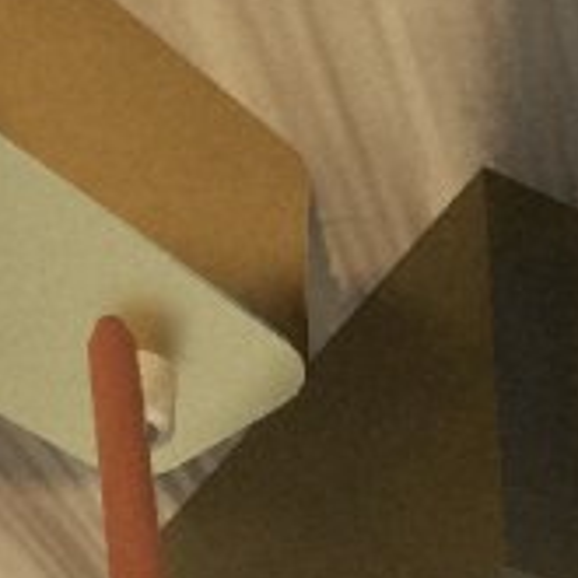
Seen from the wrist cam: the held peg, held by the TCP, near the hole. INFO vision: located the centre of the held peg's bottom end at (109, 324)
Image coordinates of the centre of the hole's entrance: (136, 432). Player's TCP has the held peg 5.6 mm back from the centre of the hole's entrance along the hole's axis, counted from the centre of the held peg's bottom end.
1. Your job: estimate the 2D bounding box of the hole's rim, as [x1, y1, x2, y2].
[112, 418, 158, 445]

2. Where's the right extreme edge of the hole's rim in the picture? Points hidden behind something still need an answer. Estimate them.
(159, 434)

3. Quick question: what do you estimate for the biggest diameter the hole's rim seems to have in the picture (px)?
46 px

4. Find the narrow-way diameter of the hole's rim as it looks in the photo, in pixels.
28 px

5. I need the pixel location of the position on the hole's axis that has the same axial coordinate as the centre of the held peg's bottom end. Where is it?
(133, 472)

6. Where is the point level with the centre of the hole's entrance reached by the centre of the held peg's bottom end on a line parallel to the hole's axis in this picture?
(112, 280)

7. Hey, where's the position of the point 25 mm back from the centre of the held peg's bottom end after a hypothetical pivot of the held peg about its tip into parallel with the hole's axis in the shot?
(93, 539)

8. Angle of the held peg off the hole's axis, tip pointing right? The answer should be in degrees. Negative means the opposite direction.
-8

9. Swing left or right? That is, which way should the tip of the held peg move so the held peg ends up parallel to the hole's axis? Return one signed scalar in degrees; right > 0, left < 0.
8

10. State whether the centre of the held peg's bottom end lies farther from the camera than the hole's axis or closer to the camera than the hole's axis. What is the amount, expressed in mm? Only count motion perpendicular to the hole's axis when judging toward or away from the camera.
Closer, 24.8 mm

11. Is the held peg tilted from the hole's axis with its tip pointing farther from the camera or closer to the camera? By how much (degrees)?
Farther, 2°

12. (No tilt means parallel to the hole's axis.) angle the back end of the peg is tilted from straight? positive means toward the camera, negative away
+2°
